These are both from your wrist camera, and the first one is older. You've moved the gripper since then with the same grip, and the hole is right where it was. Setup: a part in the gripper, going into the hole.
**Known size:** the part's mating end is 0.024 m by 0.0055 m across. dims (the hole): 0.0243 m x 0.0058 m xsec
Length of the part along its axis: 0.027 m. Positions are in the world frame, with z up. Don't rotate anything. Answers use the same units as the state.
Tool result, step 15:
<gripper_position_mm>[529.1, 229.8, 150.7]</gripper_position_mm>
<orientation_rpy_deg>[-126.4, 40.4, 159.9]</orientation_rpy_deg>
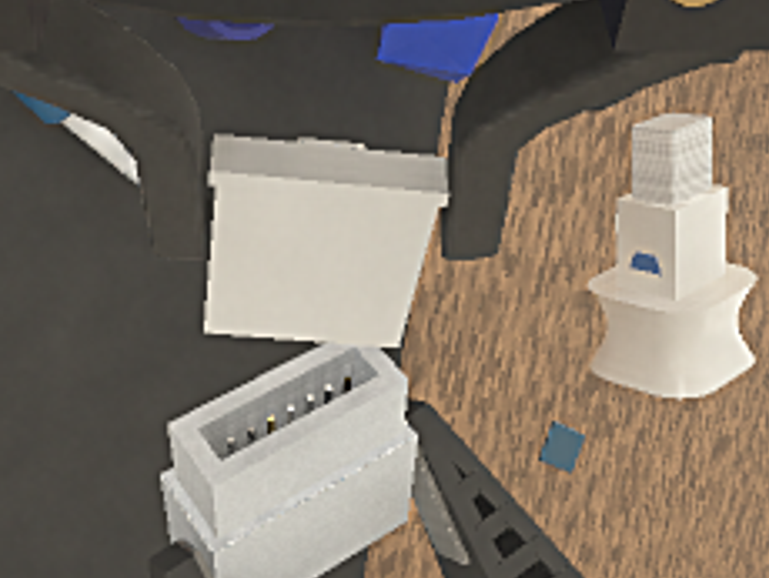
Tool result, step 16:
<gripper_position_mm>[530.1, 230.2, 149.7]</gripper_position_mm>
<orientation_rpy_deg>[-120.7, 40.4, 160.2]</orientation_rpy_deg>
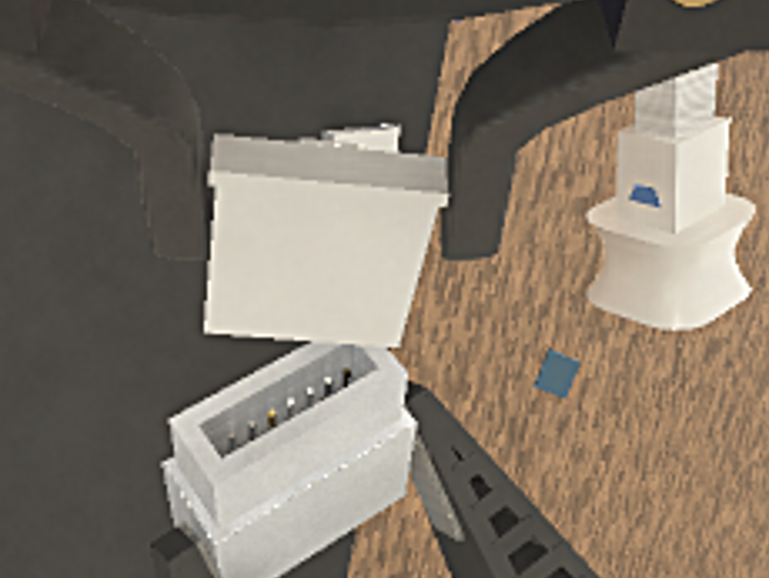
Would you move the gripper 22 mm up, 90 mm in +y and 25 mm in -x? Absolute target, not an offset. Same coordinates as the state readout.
[505.1, 320.2, 171.7]
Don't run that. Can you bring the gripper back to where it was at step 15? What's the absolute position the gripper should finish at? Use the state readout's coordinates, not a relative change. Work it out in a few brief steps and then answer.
Now at [530.1, 230.2, 149.7]
Move by [-1.0, -0.4, 1.0]
x: 530.1 - 1.0 = 529.1
y: 230.2 - 0.4 = 229.8
z: 149.7 + 1.0 = 150.7
=> [529.1, 229.8, 150.7]
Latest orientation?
[-120.7, 40.4, 160.2]
